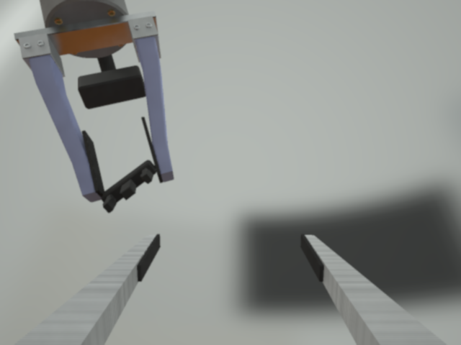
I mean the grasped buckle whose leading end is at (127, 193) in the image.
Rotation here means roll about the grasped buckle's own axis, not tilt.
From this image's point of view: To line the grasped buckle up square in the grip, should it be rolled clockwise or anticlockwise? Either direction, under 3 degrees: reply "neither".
clockwise
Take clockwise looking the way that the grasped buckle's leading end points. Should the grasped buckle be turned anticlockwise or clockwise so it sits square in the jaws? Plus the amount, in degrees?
22 degrees anticlockwise
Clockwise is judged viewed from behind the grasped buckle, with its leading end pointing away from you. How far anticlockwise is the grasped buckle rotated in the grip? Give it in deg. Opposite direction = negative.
-22
